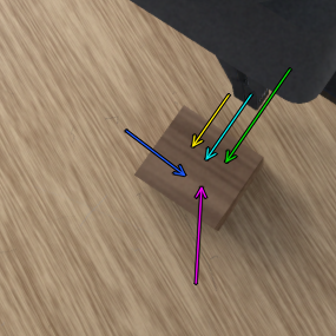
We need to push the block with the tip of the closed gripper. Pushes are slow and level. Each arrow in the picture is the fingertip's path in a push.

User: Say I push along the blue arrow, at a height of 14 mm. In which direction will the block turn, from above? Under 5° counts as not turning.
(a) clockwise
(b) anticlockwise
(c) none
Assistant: b
